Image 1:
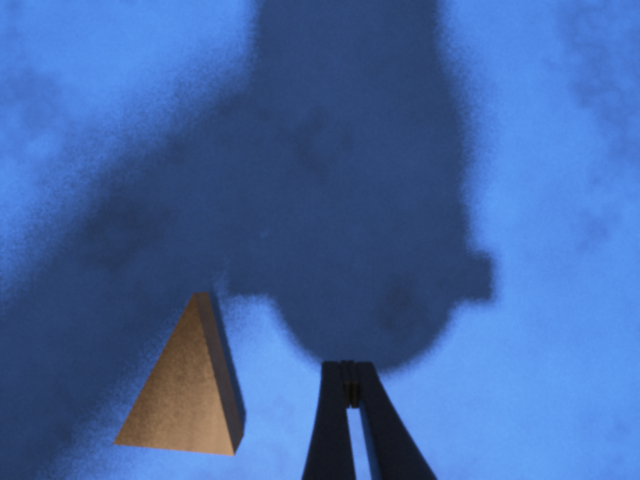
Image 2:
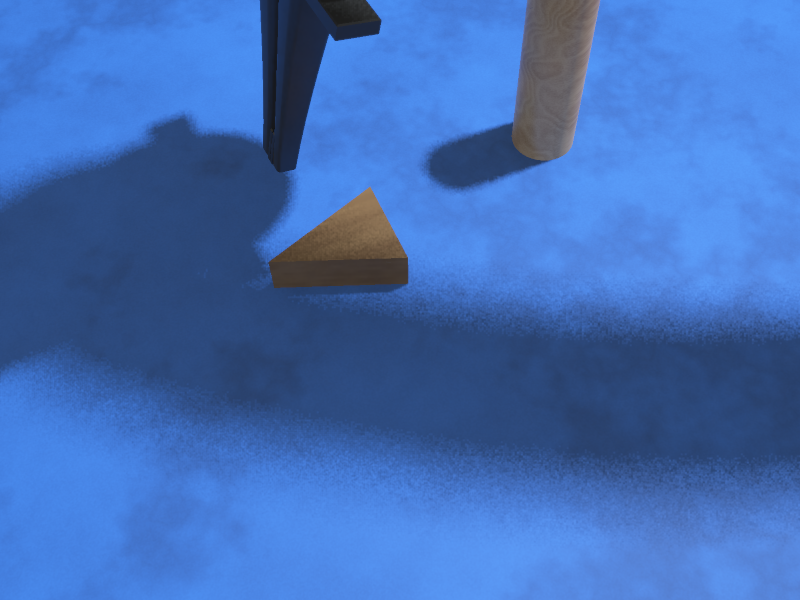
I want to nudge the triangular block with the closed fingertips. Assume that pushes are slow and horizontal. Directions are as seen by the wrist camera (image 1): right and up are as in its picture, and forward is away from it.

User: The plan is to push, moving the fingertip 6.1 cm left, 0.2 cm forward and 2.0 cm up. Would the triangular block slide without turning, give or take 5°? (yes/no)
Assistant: no
